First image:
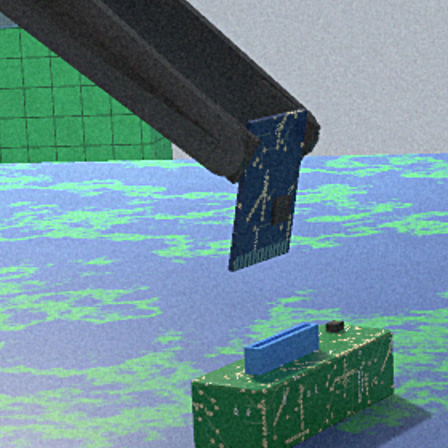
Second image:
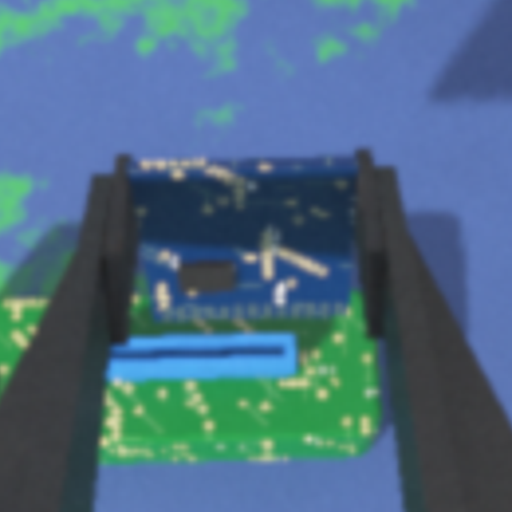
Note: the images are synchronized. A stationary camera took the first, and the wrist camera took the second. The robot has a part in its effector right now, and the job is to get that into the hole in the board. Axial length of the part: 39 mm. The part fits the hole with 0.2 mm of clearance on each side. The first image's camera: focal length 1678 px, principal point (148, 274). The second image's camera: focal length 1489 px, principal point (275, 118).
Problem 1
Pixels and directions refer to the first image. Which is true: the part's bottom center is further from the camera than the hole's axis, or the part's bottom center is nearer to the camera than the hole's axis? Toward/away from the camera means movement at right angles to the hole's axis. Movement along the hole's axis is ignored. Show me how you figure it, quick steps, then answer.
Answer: The first image: bottom at (258, 261), hole at (282, 335)
The second image: bottom at (251, 313), hole at (195, 351)
Let g be the gap along the axis, d the offset away from the first image's camera, and s the offset to the right in the first image
s ≈ -5.2 mm
In the first image it looks 19.4 mm out along the axis: 0.97 g + 0.23 d = 19.4
In the second image it looks 8.8 mm across the axis (right is positive): -0.94 d - 0.35 s = 8.8
Solving: g = 21.8 mm, d = -7.4 mm
So: Nearer
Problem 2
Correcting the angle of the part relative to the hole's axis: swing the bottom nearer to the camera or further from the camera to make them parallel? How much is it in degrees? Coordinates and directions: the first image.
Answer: Nearer, 6°
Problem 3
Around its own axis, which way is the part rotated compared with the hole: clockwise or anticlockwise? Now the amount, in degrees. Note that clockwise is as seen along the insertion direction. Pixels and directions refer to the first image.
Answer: 0°
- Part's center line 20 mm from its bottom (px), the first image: (268, 187)
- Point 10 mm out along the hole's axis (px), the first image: (280, 298)
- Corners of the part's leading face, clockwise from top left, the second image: (154, 311), (348, 306), (348, 316), (154, 321)
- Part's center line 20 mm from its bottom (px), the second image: (247, 242)
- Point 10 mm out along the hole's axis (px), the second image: (191, 334)
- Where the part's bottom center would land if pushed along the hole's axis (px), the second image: (254, 352)
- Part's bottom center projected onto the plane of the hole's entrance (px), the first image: (262, 342)
